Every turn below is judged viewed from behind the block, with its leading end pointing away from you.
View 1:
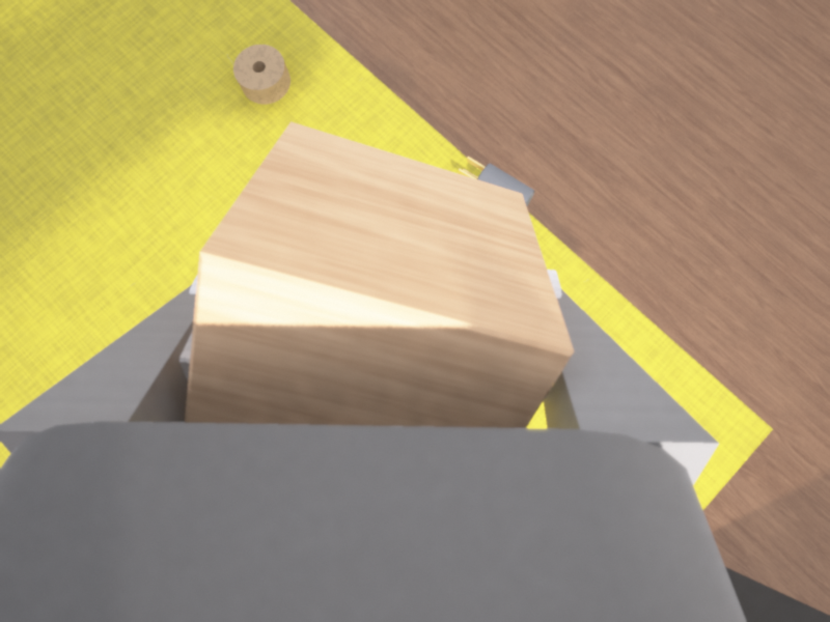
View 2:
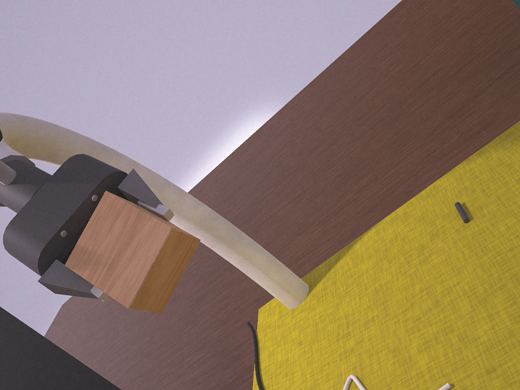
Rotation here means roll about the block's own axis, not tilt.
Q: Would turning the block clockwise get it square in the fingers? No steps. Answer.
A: No
